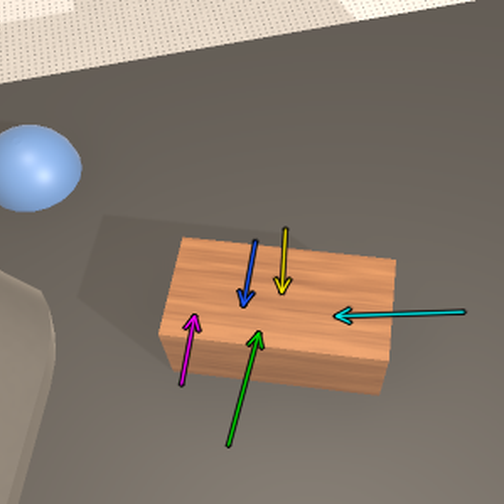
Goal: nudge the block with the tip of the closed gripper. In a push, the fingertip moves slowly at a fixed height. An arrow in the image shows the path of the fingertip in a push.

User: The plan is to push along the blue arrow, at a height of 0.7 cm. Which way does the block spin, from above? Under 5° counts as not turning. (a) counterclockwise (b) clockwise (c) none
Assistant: a
